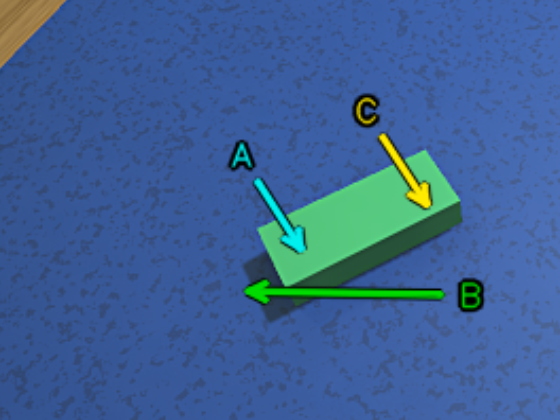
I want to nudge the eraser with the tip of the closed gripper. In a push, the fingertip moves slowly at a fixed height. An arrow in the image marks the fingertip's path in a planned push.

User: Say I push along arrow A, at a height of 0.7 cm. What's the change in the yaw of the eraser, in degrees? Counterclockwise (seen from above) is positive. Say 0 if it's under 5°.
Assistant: 34
